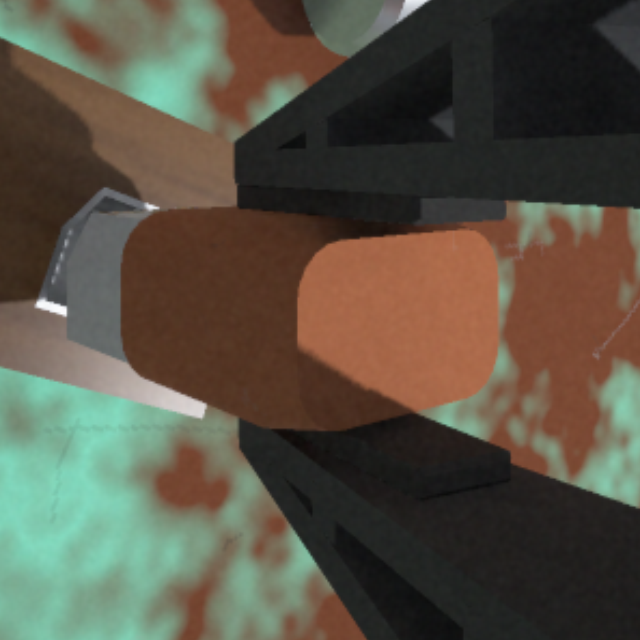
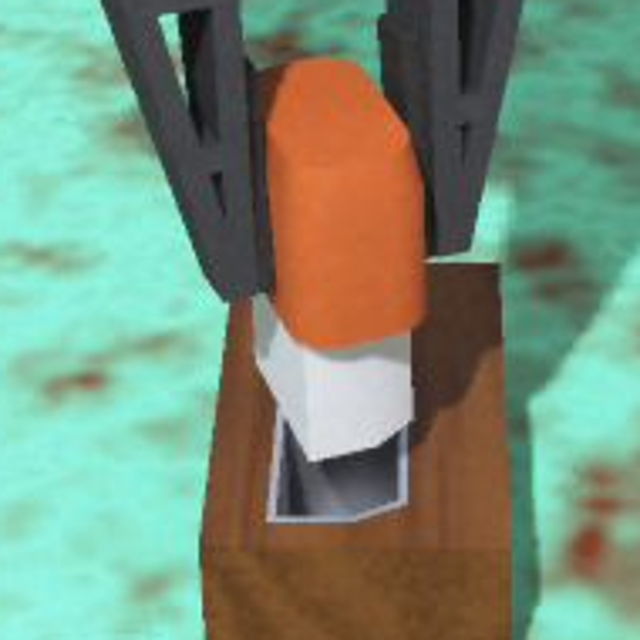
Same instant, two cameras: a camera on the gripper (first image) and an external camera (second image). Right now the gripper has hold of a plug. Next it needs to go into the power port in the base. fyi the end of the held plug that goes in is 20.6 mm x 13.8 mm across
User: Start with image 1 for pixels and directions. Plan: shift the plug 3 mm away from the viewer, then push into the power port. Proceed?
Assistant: No. Swing the plug's tail end 3° toward the viewer, pivoting on its tip. Roll it 21° clockwise, as seen from its tail end. Then make that move, and slide it straight in.
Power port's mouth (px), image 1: (137, 268)
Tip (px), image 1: (145, 268)
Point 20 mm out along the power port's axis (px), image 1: (225, 285)
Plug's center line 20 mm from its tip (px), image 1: (249, 290)
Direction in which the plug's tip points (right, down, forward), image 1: [-0.57, 0.00, 0.82]
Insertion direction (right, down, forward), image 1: [-0.53, 0.02, 0.85]
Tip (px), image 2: (336, 399)
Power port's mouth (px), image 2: (339, 463)
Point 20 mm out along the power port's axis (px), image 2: (334, 323)
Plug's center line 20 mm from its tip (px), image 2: (331, 261)
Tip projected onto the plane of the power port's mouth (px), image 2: (338, 448)
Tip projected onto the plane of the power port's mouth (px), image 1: (117, 263)
